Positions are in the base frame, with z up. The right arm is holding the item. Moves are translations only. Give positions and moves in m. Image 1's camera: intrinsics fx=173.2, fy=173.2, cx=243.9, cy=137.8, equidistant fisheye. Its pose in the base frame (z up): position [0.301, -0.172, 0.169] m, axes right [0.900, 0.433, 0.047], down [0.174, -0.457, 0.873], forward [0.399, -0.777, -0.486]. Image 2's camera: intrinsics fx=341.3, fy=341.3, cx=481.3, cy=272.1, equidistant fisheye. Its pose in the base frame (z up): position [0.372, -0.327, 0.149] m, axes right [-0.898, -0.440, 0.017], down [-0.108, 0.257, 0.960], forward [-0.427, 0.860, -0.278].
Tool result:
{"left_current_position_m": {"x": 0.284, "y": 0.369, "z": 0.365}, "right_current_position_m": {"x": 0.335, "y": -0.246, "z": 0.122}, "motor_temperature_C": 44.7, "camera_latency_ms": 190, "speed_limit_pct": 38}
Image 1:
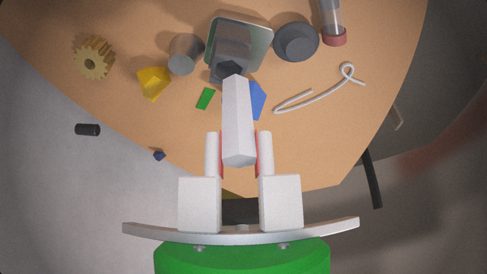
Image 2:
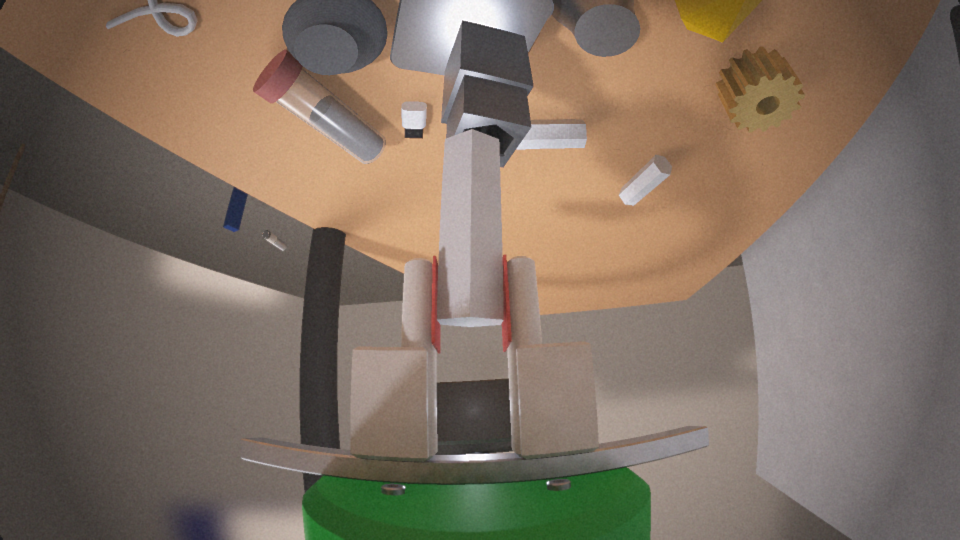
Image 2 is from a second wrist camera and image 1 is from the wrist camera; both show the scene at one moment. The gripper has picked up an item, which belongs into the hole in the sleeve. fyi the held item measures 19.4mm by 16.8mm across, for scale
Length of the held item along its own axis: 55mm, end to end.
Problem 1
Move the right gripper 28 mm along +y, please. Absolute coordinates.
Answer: {"x": 0.335, "y": -0.218, "z": 0.122}
